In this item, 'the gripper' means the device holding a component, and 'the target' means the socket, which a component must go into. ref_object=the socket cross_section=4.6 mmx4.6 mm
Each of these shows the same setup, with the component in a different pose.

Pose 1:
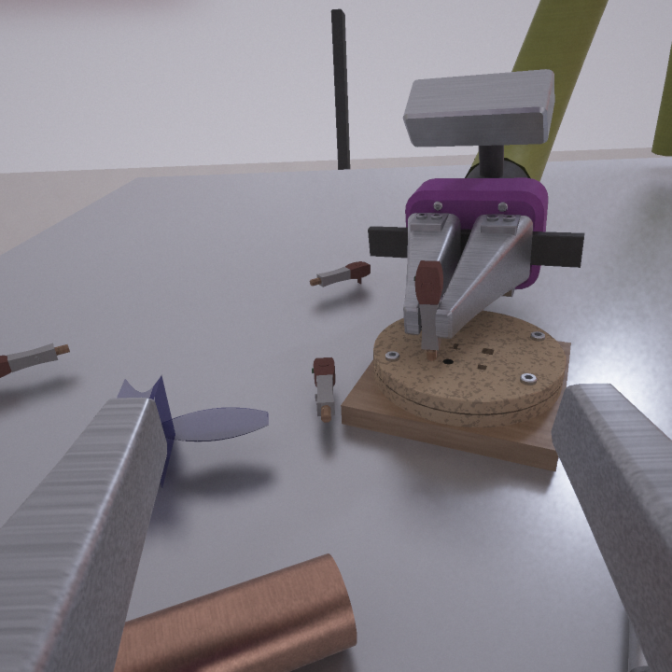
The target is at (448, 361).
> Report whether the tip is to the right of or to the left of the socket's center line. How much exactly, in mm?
7 mm left
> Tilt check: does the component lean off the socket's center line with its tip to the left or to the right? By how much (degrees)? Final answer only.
3.3° right
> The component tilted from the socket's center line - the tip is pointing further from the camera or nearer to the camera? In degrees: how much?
3.7° further
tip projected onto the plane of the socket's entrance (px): (431, 358)

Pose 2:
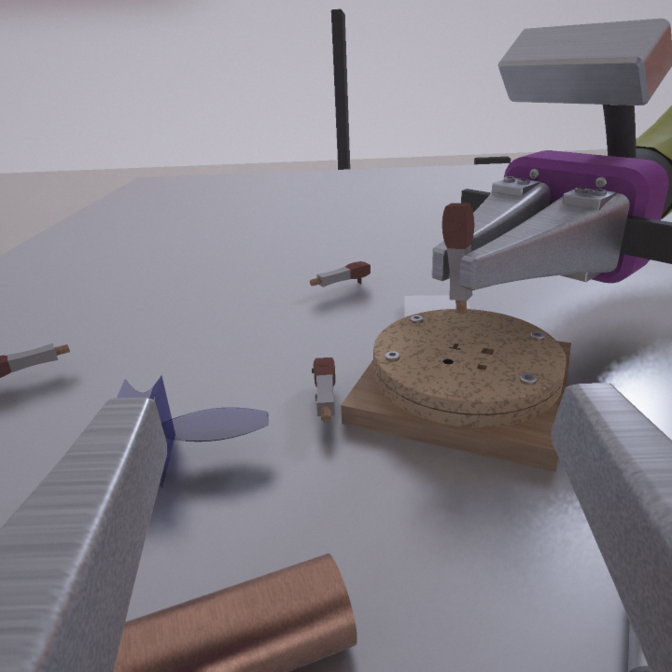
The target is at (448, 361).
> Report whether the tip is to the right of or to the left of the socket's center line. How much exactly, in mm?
4 mm right
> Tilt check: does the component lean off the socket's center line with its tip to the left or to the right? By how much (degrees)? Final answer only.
5.4° right
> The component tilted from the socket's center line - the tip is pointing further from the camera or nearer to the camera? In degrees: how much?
2.7° nearer
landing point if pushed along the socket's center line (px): (458, 357)

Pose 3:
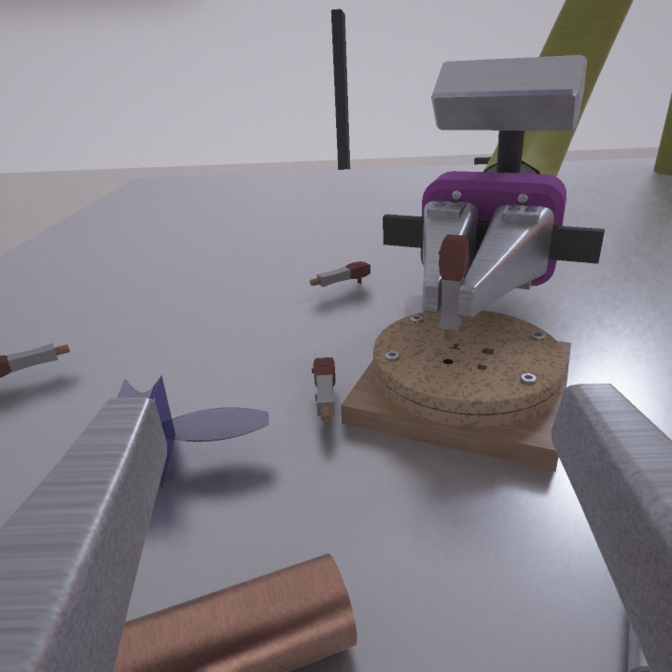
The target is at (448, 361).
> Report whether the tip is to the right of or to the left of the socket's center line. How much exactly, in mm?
0 mm
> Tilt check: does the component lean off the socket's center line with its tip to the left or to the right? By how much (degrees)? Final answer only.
0.0°
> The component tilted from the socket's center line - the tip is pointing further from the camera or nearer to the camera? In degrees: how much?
0.0°
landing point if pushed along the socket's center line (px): (448, 361)

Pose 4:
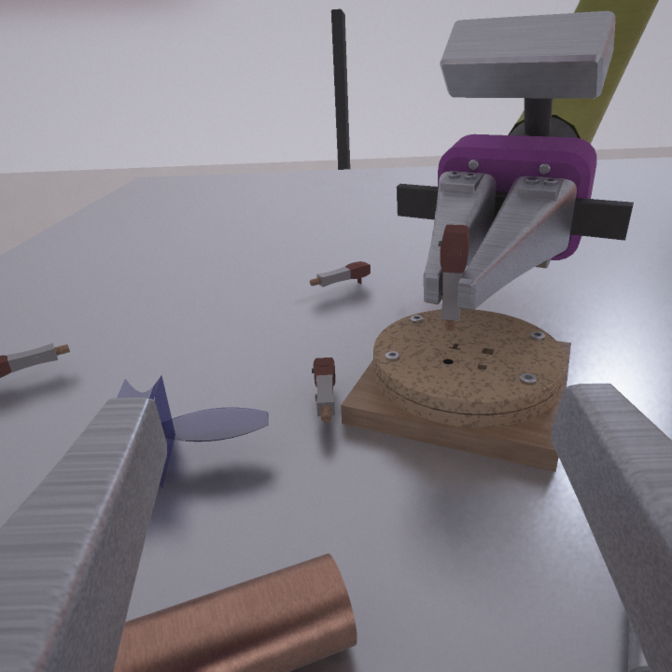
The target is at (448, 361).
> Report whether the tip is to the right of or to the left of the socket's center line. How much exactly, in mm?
0 mm
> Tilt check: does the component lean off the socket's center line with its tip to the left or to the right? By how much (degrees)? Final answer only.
0.4° left
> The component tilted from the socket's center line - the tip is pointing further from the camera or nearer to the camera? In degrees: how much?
9.6° further
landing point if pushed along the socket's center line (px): (447, 366)

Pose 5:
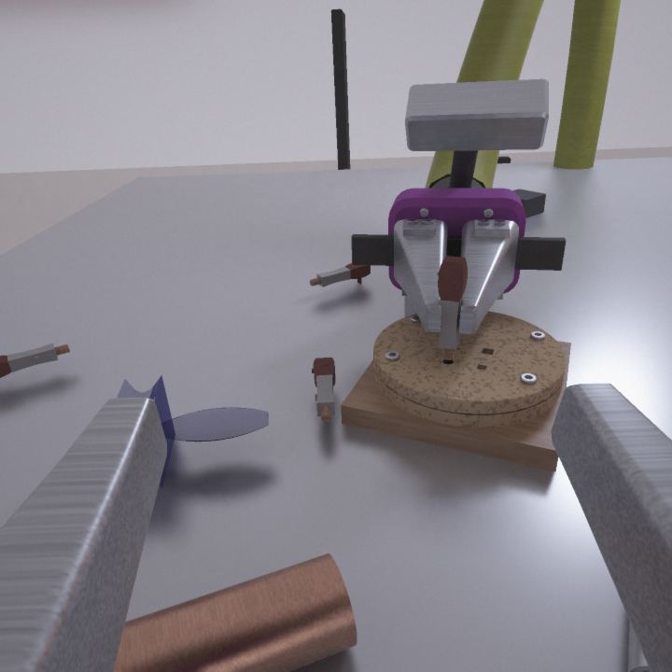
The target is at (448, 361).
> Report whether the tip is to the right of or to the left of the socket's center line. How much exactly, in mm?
0 mm
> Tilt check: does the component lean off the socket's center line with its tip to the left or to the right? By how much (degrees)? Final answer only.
0.0°
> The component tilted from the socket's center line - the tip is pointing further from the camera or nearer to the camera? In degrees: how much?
0.0°
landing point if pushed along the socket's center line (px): (448, 361)

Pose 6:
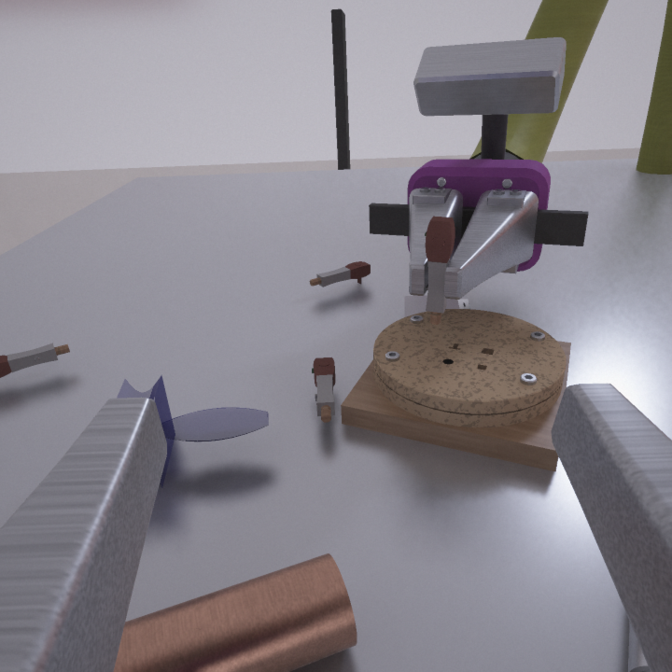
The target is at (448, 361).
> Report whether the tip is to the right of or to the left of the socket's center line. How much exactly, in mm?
6 mm left
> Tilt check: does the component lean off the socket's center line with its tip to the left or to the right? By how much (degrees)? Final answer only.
0.9° left
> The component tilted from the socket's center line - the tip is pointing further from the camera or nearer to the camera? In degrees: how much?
0.1° further
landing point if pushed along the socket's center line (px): (433, 357)
